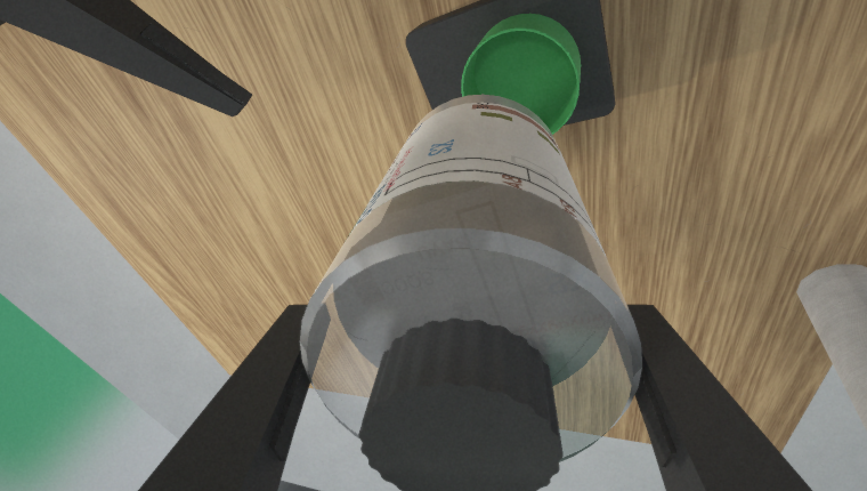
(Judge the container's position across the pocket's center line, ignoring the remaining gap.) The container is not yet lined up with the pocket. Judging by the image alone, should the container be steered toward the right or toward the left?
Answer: Toward the right
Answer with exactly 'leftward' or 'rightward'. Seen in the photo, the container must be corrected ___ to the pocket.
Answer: rightward
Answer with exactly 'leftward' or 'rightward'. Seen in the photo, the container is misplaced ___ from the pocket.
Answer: leftward
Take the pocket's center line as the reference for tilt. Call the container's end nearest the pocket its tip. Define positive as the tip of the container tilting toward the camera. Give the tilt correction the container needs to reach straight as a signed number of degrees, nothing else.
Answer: 12.4
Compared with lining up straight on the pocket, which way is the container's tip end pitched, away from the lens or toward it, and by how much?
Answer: Away from the lens, 12.4°
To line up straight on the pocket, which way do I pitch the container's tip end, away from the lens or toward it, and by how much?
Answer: Toward the lens, 12.4°
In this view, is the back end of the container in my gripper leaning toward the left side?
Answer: No
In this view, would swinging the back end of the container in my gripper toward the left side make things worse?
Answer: No
